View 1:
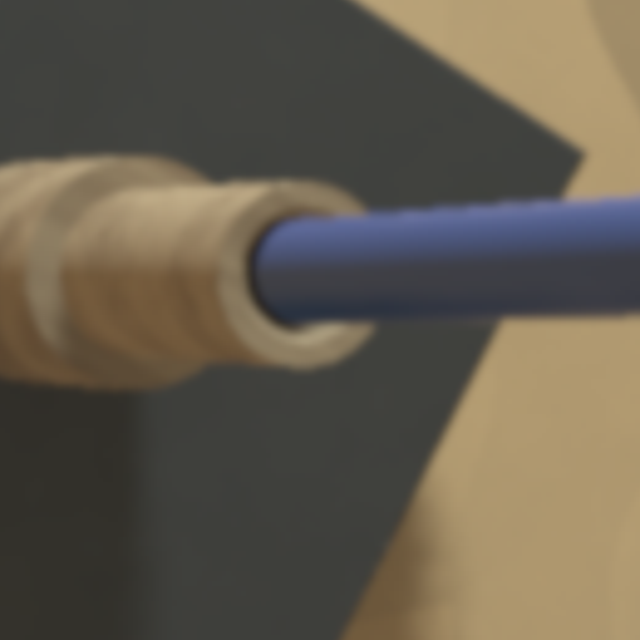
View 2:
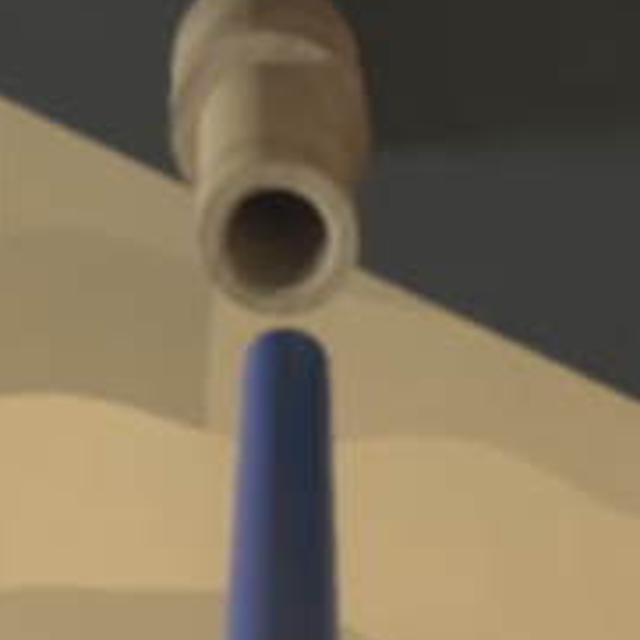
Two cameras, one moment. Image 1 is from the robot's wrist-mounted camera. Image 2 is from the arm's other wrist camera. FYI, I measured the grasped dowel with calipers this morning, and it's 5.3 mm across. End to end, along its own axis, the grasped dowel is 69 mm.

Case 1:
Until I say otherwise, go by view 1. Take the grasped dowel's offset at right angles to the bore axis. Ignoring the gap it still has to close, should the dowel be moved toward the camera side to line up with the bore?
No

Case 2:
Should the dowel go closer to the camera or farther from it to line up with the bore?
Farther

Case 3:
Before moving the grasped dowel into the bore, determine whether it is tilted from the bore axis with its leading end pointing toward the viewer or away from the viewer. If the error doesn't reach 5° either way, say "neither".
neither

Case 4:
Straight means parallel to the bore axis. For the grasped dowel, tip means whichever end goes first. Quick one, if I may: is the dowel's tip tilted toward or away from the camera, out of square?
Toward

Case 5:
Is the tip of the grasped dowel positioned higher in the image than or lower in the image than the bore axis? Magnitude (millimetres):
0 mm

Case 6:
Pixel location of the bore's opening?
(305, 274)

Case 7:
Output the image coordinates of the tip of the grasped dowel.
(304, 272)

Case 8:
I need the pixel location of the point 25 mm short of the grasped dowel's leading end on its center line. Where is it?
(566, 260)

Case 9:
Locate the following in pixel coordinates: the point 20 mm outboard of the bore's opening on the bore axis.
(475, 276)

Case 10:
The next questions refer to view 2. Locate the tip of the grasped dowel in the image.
(286, 369)

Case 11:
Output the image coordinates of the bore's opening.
(278, 241)

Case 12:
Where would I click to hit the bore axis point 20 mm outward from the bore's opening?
(286, 357)

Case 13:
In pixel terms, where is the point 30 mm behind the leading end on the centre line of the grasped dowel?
(283, 562)

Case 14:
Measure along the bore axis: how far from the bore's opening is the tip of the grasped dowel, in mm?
10 mm

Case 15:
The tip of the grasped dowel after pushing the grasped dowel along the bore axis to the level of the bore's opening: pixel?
(282, 311)

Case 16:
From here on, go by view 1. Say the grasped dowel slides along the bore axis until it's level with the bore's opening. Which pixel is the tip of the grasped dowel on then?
(225, 271)

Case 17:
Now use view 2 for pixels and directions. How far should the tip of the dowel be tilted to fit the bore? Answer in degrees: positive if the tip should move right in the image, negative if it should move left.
-1.5°

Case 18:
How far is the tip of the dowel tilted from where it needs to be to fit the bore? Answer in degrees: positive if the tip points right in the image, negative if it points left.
+1.5°
